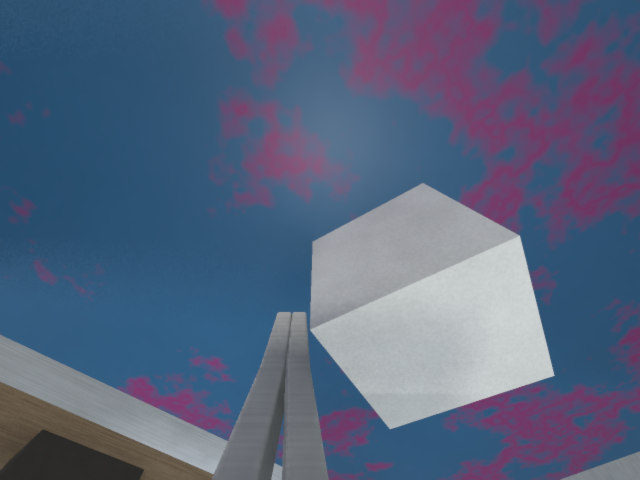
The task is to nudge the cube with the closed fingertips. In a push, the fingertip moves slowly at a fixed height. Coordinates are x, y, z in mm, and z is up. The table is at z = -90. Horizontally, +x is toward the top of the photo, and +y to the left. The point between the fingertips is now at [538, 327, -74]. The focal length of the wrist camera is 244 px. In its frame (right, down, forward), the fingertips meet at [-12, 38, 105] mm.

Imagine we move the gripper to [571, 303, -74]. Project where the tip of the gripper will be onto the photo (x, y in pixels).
[353, 262]

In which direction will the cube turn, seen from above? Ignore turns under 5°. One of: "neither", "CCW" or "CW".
CW

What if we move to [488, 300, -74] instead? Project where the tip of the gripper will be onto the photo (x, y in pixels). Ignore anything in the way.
[349, 400]

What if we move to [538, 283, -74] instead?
[396, 327]

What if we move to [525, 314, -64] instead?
[323, 369]

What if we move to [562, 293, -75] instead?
[378, 281]

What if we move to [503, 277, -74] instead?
[398, 381]
